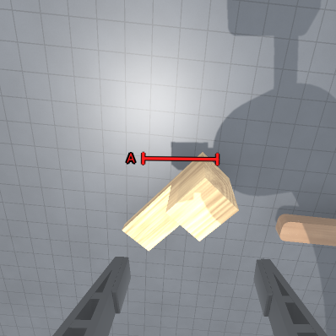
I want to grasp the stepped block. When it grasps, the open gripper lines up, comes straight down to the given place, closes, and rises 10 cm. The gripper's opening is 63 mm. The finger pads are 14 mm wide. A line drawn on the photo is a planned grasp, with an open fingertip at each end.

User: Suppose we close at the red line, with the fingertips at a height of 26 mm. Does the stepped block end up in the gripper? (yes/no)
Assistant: no
